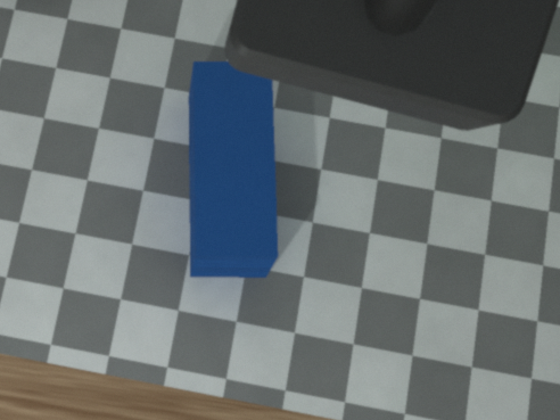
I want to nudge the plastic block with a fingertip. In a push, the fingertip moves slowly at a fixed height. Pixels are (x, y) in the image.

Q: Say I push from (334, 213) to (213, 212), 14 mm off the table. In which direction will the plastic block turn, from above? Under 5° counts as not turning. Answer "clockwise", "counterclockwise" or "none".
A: clockwise
